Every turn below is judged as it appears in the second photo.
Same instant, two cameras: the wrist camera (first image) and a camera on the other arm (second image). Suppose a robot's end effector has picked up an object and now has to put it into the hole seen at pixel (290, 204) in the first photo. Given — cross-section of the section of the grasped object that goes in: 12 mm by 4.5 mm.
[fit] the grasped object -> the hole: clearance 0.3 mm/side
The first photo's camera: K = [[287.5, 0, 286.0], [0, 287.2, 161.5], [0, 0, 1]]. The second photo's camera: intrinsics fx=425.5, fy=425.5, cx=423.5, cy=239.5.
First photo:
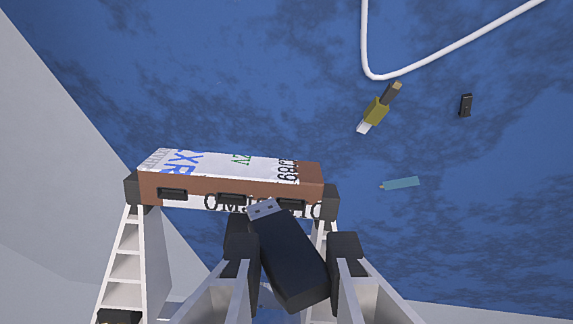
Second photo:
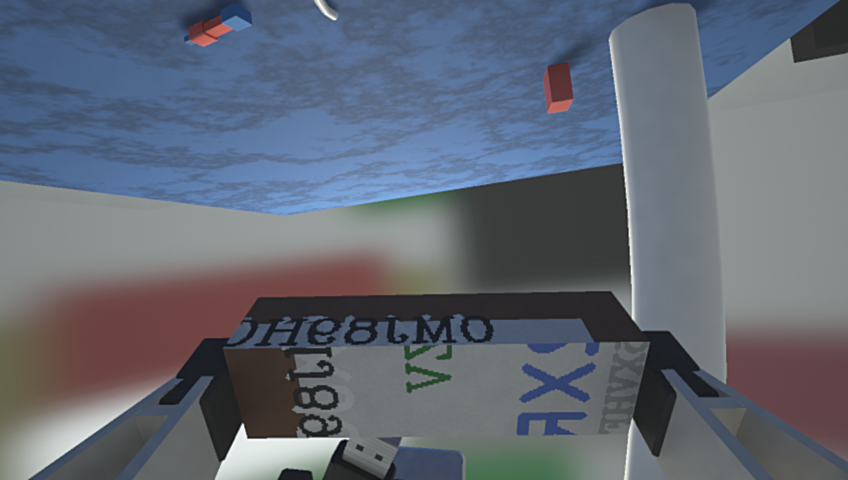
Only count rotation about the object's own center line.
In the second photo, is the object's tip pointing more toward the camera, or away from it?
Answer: Toward

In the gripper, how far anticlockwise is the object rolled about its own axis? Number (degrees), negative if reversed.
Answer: -7

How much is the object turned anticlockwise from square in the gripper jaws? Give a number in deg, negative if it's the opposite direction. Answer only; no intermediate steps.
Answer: -7

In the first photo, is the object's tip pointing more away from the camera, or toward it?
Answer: Away
